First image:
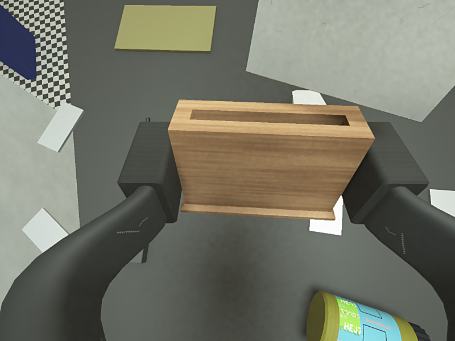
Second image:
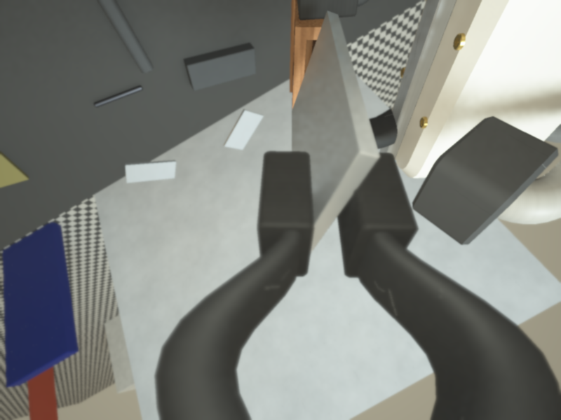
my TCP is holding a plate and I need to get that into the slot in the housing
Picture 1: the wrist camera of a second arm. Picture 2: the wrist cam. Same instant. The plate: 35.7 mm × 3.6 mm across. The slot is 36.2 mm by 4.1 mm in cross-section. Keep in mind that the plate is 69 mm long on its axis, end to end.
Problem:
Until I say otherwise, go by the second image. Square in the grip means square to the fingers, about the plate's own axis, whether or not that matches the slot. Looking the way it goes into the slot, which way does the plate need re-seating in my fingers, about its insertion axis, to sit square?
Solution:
Counterclockwise
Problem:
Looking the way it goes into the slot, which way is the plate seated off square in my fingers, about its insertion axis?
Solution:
Clockwise
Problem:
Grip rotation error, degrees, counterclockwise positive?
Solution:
-16°
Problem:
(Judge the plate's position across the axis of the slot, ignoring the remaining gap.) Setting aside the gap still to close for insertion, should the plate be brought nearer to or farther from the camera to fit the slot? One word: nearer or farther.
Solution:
farther
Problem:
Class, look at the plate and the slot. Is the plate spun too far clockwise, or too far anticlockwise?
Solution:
clockwise
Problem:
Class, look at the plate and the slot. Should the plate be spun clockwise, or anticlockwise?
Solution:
anticlockwise
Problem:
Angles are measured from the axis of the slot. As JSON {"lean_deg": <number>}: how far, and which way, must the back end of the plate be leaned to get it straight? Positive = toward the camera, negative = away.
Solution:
{"lean_deg": -7}
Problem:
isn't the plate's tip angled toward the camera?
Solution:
no
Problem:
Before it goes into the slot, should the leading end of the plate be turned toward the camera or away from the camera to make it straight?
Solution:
toward
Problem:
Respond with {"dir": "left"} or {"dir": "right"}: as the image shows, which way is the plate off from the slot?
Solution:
{"dir": "right"}
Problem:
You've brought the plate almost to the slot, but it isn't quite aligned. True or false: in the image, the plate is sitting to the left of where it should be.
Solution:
False
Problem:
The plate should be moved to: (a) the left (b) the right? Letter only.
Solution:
a
